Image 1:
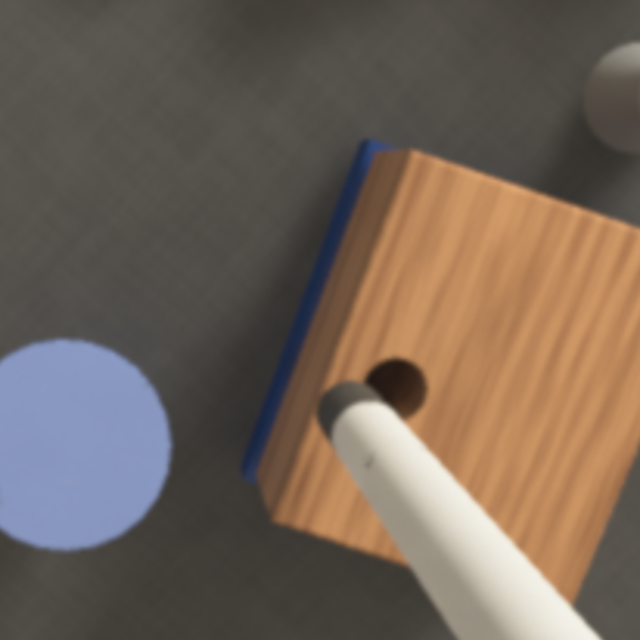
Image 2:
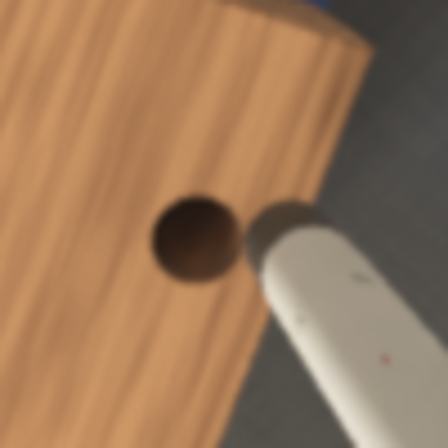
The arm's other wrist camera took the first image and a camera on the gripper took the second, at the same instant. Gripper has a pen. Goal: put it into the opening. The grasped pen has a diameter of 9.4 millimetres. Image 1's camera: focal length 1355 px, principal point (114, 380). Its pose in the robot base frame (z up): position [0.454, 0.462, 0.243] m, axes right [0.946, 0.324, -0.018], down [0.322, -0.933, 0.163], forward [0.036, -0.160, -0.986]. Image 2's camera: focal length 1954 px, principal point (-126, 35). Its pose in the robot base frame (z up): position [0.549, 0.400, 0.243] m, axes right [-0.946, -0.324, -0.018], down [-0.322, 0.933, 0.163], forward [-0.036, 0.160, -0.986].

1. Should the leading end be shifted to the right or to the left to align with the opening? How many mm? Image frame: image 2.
left, 8 mm

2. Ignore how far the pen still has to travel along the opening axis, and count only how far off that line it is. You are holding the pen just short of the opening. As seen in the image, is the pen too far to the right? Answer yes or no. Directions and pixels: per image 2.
Yes

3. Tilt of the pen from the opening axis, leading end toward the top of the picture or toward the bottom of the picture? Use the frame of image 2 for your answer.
down

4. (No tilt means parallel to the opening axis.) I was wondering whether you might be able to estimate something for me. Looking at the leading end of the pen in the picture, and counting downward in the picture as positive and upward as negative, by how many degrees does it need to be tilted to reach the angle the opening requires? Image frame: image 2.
-3°

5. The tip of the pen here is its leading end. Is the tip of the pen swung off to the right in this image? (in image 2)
Yes.

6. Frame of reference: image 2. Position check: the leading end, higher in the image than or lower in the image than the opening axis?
higher

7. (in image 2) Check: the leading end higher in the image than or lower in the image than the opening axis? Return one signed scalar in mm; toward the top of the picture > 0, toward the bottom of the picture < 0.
2
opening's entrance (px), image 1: (395, 389)
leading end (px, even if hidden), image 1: (347, 410)
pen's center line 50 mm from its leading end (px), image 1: (431, 519)
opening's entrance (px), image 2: (196, 240)
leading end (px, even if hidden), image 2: (288, 242)
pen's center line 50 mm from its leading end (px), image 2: (391, 382)
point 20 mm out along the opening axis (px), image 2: (226, 295)
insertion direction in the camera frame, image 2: [0.02, -0.16, 0.99]
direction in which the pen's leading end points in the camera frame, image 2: [0.05, -0.11, 0.99]
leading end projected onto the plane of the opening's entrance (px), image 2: (275, 224)
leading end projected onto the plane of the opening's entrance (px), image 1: (339, 401)

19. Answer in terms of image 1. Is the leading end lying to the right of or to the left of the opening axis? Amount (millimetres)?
left, 8 mm

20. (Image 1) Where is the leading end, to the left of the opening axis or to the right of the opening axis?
left
